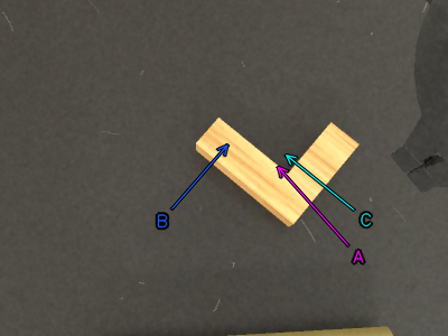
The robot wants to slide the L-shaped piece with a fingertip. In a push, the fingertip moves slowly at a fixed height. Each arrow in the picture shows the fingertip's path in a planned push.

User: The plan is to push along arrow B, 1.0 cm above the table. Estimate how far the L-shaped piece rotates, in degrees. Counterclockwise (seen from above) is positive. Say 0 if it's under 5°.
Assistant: -17
